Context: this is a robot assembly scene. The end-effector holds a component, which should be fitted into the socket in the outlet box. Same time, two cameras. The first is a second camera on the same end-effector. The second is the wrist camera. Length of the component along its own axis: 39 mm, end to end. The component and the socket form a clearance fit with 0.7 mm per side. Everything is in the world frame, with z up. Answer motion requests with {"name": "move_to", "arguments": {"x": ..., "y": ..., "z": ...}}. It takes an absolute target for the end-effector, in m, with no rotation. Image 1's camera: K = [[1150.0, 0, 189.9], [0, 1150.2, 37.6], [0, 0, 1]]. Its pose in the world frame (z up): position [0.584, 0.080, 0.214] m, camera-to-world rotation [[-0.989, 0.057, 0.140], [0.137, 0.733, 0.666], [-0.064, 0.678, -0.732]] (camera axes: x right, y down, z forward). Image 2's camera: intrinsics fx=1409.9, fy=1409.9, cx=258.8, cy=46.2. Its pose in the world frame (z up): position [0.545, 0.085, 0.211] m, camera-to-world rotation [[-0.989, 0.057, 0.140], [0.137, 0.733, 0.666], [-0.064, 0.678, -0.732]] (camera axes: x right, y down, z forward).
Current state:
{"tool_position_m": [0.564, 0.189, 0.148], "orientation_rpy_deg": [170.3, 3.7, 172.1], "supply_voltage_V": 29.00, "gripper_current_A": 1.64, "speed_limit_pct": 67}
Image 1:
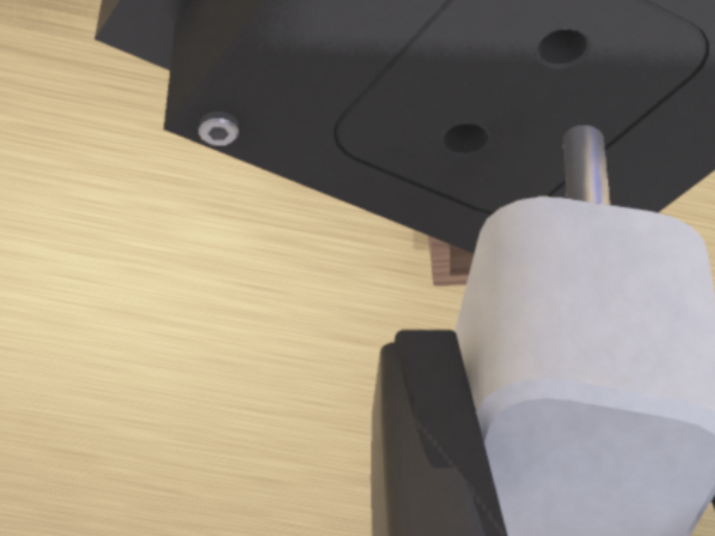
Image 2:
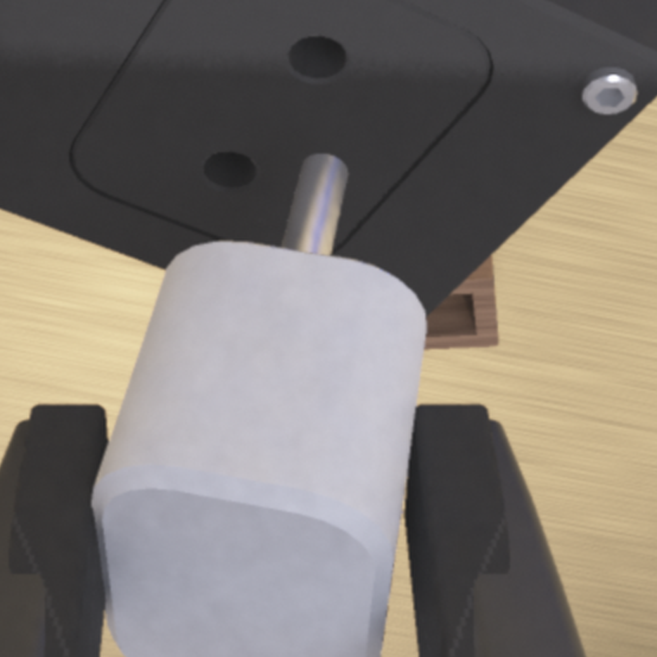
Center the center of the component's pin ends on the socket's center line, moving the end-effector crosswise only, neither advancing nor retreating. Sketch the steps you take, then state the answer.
Now at [0.564, 0.189, 0.148]
Move by [0.005, -0.005, 0.000]
x: 0.564 + 0.005 = 0.569
y: 0.189 - 0.005 = 0.184
z: 0.148 + 0.000 = 0.148
Answer: {"name": "move_to", "arguments": {"x": 0.569, "y": 0.184, "z": 0.148}}
